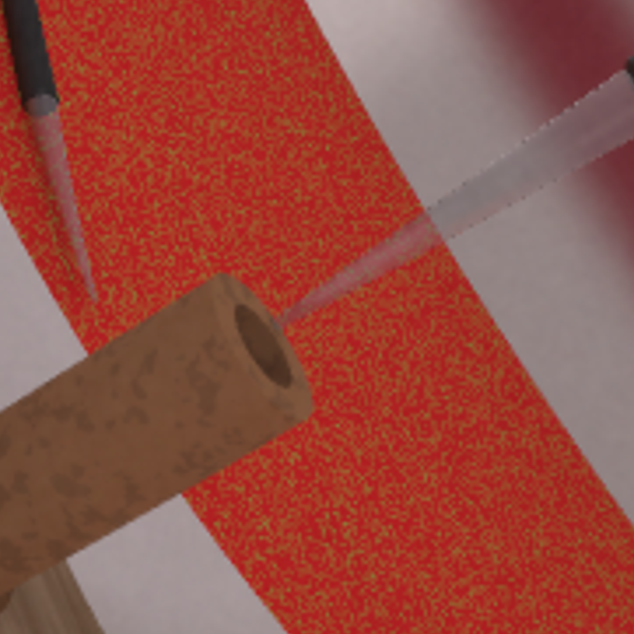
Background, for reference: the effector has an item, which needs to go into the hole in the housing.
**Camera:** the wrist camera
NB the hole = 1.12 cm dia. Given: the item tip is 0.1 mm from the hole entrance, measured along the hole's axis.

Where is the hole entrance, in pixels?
[263, 345]

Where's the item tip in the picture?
[275, 325]

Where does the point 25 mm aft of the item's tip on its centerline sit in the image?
[441, 221]

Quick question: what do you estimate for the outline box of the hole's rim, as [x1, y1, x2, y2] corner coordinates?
[234, 304, 292, 387]

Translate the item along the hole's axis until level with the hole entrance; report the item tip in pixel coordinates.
[274, 325]

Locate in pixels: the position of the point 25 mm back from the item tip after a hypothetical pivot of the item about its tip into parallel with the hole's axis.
[441, 221]

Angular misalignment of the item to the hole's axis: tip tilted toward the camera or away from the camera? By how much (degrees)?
0 degrees

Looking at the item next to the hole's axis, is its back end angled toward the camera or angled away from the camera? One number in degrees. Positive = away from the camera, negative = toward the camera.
0

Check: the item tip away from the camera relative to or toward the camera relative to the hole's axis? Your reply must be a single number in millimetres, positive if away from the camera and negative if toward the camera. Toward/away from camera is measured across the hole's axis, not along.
7.9

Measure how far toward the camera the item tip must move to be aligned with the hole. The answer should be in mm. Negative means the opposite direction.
7.9

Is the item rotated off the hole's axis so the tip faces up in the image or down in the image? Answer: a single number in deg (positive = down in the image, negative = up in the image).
0
